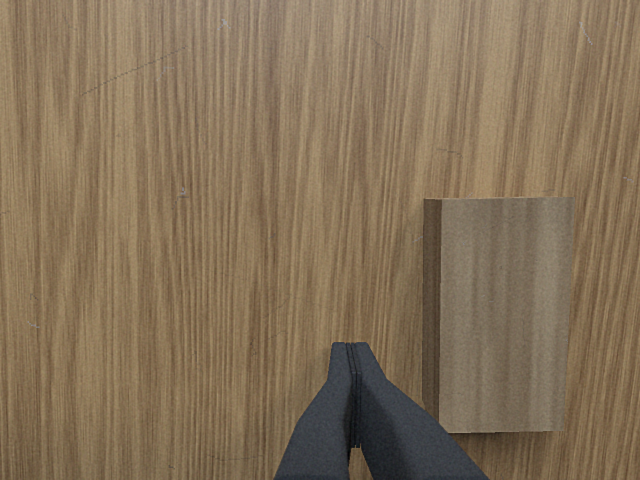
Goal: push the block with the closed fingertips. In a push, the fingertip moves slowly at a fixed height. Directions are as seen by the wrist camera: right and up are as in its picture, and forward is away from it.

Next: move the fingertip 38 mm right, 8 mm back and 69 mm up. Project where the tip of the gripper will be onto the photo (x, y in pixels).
(483, 140)

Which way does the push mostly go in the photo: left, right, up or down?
up

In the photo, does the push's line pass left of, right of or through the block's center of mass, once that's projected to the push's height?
Left of it

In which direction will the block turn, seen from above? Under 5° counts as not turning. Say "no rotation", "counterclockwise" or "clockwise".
clockwise

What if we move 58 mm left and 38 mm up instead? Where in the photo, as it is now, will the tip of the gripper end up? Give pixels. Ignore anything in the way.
(159, 250)

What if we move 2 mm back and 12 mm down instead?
(350, 416)

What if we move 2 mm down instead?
(349, 379)
